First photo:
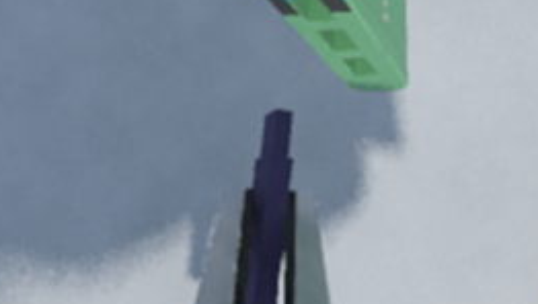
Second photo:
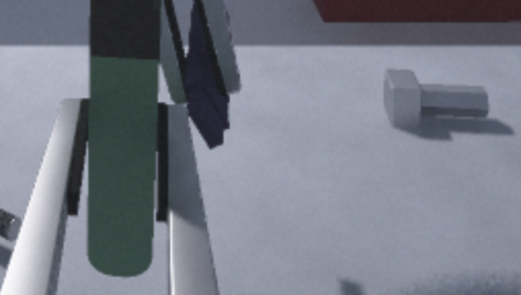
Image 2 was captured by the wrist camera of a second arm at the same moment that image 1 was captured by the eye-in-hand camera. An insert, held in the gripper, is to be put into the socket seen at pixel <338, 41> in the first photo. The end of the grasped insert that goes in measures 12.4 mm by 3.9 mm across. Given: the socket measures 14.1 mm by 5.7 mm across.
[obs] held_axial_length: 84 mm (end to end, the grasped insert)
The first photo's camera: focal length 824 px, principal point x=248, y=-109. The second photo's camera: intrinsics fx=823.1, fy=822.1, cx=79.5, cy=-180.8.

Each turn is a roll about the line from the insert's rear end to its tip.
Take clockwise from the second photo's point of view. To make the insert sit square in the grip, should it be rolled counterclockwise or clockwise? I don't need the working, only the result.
clockwise
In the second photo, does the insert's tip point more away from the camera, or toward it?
toward
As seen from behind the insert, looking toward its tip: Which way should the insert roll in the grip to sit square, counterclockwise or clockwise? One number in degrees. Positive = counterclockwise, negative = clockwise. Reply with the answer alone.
14.4
